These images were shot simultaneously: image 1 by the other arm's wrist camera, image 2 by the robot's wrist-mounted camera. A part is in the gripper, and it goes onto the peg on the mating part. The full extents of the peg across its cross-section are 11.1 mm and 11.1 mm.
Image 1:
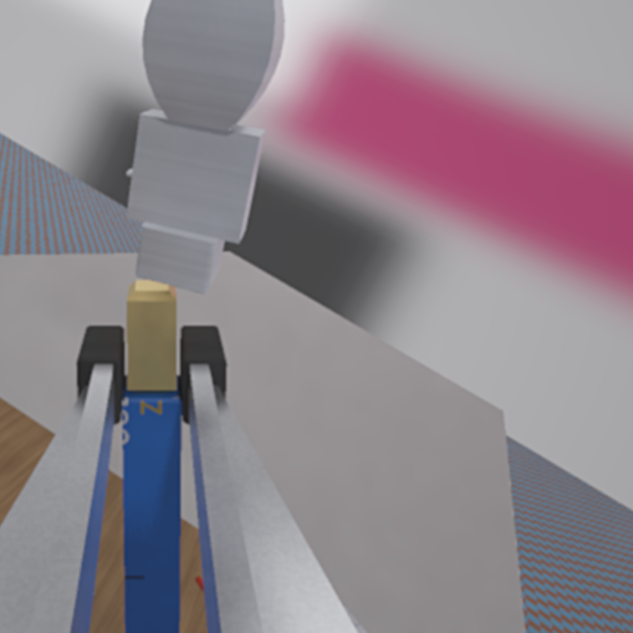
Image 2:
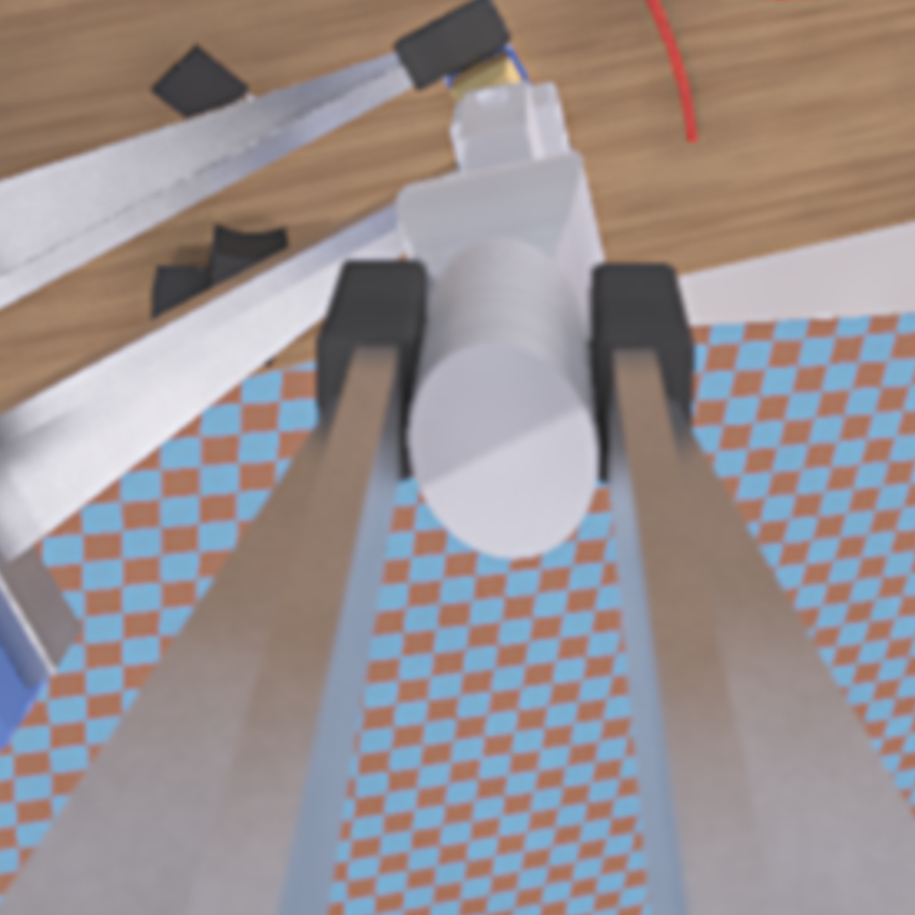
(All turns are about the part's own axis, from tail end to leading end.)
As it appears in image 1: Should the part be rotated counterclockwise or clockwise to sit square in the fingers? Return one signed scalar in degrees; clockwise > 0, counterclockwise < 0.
13
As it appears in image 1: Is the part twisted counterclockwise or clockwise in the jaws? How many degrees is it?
13° counterclockwise
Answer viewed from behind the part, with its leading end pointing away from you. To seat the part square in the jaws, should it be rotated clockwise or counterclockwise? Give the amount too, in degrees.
13° clockwise
